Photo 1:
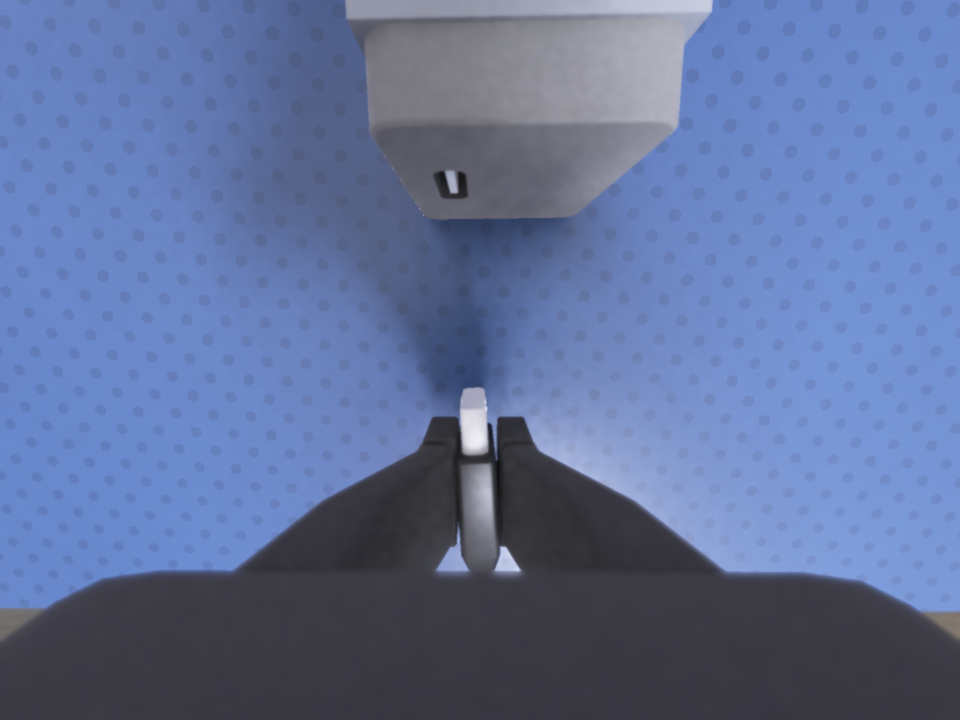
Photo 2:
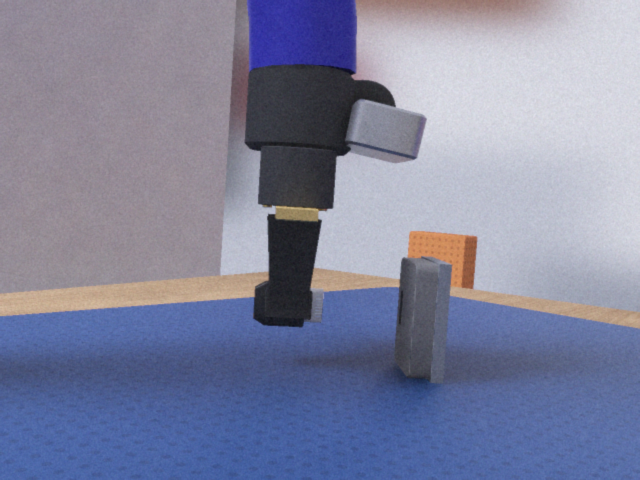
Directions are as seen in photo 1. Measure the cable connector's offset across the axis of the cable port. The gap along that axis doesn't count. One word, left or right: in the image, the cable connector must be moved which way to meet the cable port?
left
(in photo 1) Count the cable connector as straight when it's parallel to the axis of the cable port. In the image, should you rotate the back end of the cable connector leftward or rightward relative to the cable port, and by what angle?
Leftward, 2°
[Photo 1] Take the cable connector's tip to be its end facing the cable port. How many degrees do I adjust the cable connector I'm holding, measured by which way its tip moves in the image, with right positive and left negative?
2°
